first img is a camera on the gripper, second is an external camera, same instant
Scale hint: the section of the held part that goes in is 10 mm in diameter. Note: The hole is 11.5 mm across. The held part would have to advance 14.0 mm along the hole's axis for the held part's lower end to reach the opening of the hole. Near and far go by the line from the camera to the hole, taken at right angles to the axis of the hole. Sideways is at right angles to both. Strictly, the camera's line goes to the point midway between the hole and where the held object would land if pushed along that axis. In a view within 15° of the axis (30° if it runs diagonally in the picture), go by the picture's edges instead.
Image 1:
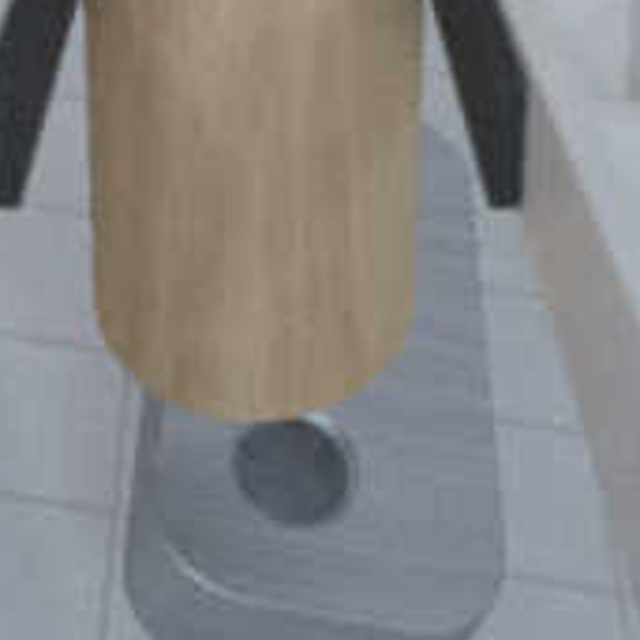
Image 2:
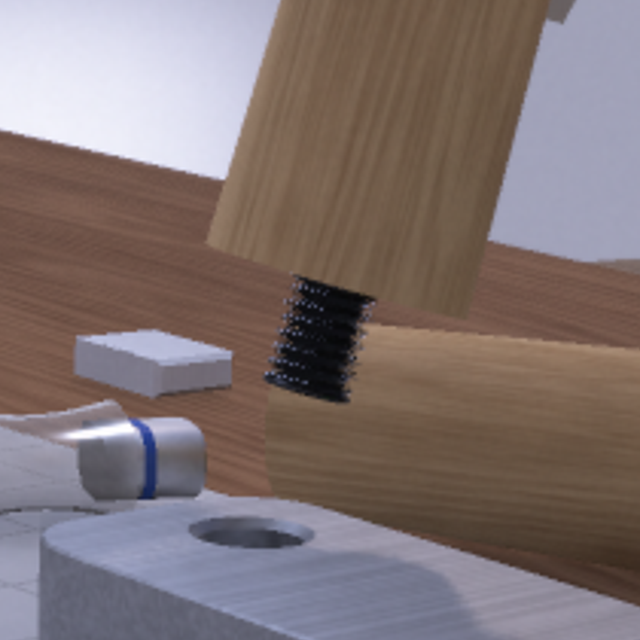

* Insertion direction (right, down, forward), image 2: [-0.06, 0.96, 0.28]
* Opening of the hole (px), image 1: (295, 461)

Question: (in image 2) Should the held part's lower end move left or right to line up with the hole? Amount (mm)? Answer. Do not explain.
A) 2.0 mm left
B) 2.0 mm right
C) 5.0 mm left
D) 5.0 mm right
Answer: C

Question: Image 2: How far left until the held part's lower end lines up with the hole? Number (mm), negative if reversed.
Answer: 5.0
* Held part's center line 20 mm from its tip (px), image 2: (357, 208)

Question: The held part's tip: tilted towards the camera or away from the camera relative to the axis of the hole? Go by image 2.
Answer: Towards
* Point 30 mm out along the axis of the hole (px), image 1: (383, 273)
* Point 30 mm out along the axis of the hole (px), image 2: (263, 248)
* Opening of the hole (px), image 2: (251, 532)

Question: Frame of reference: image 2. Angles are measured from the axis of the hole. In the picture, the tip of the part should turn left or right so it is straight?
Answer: right

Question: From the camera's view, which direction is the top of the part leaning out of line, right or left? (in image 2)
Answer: Right
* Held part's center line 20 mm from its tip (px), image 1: (254, 219)
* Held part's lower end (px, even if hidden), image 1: (254, 374)
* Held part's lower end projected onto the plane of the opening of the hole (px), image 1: (219, 458)

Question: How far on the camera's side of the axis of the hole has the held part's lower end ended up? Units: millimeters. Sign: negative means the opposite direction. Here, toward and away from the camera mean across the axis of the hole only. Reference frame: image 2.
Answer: -6.0

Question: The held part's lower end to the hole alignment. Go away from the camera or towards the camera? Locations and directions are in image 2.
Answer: Towards
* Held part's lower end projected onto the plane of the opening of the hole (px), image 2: (299, 520)
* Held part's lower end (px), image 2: (305, 392)

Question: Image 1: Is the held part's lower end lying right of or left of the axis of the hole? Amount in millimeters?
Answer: 6.9 mm left
